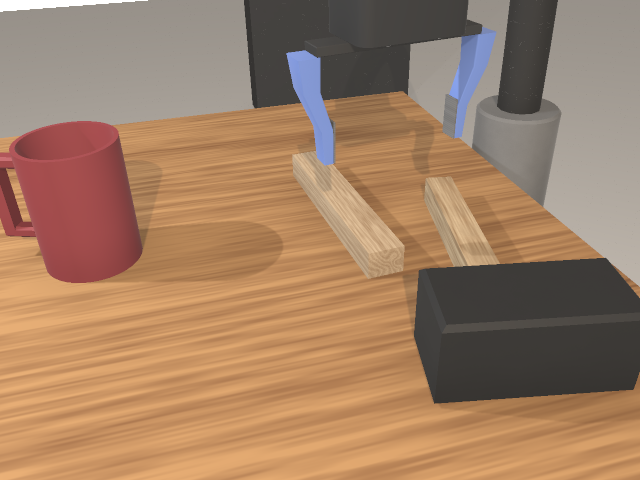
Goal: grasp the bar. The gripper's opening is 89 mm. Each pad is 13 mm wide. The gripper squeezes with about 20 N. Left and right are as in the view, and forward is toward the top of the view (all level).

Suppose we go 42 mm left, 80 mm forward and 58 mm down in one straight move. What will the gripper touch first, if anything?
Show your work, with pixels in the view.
Path of the gripper's tip: [391, 147] to [329, 173]
Height above the table: 93 mm to 35 mm
Nothing is in the way.
Answer: Nothing
